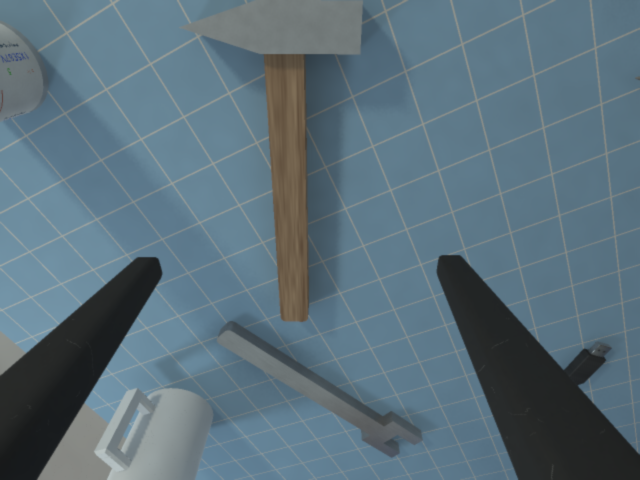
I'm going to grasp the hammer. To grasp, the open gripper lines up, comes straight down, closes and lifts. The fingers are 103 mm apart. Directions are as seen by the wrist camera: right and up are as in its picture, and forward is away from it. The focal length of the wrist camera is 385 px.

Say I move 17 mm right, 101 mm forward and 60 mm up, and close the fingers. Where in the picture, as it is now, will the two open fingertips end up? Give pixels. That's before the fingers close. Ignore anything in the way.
(253, 161) and (415, 159)

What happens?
It swings in the fingers, since they grip too far from its center of mass.
